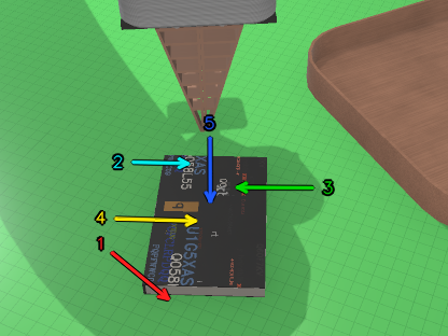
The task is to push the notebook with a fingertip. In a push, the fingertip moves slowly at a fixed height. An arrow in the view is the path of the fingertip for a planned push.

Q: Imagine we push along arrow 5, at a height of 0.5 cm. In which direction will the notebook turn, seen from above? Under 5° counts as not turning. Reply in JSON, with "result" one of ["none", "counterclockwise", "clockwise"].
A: {"result": "none"}
